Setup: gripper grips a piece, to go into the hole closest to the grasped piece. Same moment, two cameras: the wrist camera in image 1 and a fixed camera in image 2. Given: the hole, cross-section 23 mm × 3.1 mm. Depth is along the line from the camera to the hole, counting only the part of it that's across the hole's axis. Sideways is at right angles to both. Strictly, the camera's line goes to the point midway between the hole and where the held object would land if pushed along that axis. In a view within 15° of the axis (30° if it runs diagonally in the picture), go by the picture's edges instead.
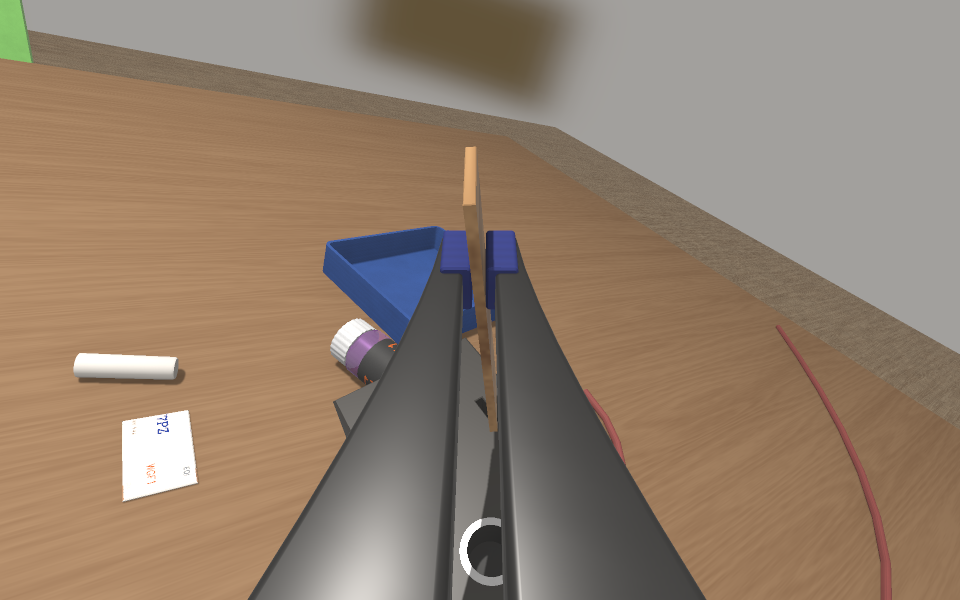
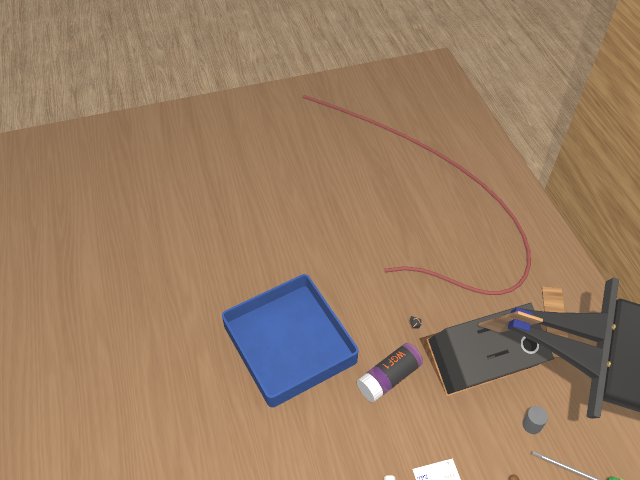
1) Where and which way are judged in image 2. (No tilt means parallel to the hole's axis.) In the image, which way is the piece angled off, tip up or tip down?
Tip up
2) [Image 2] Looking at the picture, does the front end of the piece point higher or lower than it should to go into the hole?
higher
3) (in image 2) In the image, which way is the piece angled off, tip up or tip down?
Tip up
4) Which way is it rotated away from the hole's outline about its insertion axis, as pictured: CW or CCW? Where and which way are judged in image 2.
CW
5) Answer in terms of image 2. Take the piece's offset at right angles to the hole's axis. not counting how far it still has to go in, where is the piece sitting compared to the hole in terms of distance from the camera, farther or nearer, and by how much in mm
nearer, 2 mm
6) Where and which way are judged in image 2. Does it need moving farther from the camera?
Yes.
